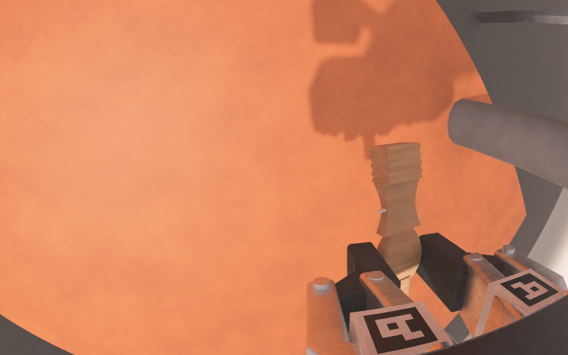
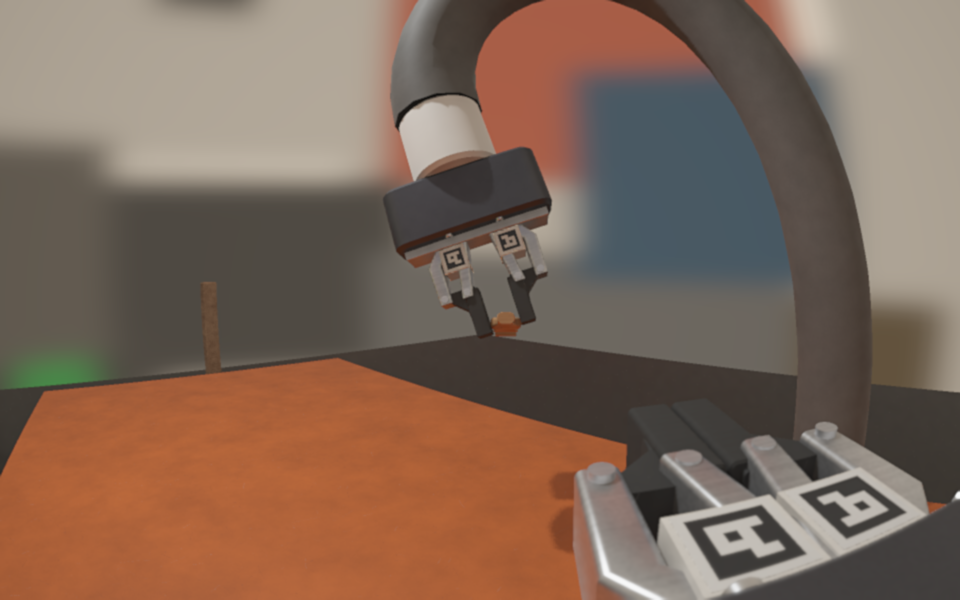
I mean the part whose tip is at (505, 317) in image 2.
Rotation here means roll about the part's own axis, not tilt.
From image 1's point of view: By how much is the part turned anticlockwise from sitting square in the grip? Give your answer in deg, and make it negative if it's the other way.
18
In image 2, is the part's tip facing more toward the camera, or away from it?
toward
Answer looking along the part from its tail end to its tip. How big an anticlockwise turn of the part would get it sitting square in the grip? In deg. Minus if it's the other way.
-18
